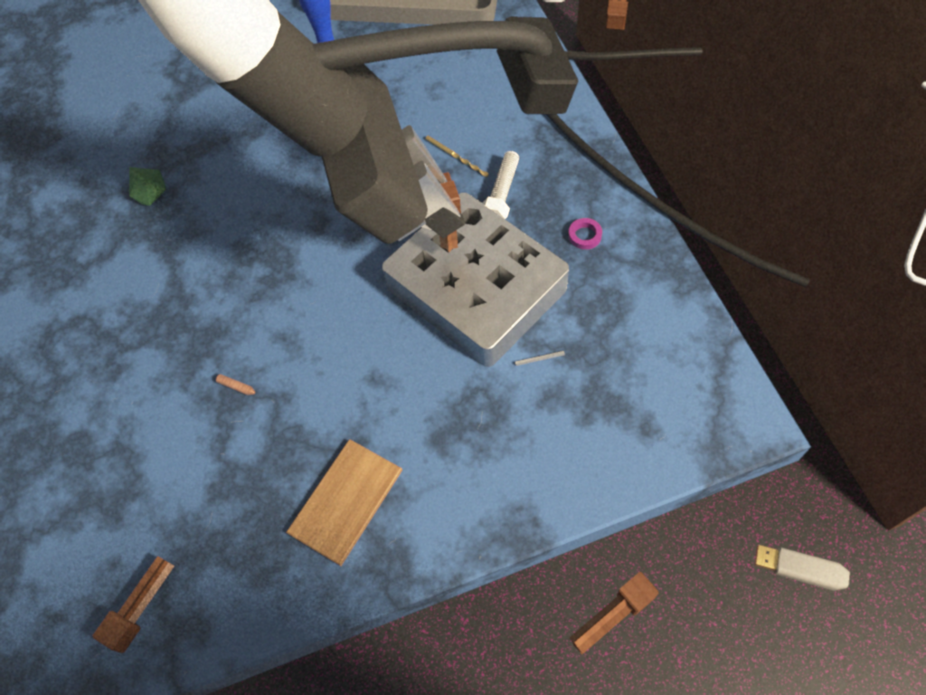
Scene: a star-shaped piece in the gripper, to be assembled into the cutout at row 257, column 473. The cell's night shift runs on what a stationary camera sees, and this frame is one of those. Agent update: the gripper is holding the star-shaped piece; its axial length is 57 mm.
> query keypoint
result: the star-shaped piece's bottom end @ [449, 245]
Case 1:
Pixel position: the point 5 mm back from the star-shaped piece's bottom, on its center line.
[449, 241]
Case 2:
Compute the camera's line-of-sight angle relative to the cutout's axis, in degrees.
34 degrees
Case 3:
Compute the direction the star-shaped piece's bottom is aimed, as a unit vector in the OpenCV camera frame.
[0.04, 0.49, 0.87]
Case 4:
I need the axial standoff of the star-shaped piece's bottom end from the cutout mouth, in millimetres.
13.5 mm
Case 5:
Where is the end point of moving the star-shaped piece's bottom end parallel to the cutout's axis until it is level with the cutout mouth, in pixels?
[450, 256]
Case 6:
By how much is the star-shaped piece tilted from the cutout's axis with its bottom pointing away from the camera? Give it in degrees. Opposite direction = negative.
-2
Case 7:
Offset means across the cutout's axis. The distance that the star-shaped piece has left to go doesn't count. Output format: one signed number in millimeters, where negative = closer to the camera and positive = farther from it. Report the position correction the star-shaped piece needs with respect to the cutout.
-2.9
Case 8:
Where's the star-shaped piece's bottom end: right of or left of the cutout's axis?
Left
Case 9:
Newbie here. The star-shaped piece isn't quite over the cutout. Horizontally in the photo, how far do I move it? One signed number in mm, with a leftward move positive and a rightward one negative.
-16.1 mm
